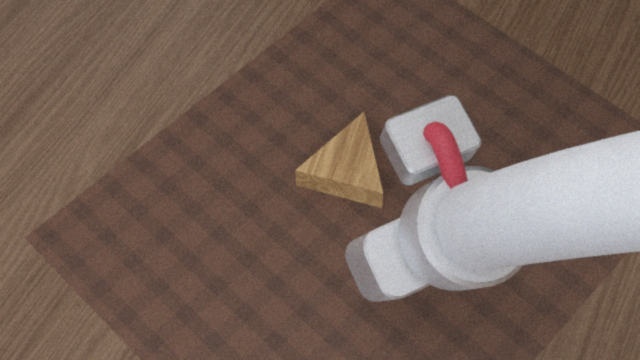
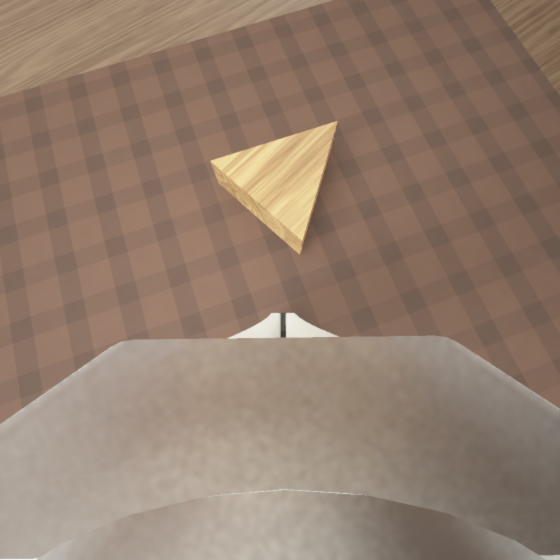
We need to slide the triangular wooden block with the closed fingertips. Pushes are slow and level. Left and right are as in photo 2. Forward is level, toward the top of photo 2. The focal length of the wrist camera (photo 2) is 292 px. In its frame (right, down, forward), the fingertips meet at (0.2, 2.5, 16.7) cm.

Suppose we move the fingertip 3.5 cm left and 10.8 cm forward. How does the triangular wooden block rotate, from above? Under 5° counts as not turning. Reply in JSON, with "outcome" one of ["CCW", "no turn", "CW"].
{"outcome": "CW"}

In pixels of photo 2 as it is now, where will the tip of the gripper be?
(229, 159)

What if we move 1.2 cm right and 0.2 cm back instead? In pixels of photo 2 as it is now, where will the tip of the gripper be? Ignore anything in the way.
(304, 326)

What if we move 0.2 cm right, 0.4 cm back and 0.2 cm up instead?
(286, 330)

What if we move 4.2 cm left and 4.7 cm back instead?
(205, 413)

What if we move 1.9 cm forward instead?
(283, 291)

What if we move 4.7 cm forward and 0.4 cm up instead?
(282, 243)
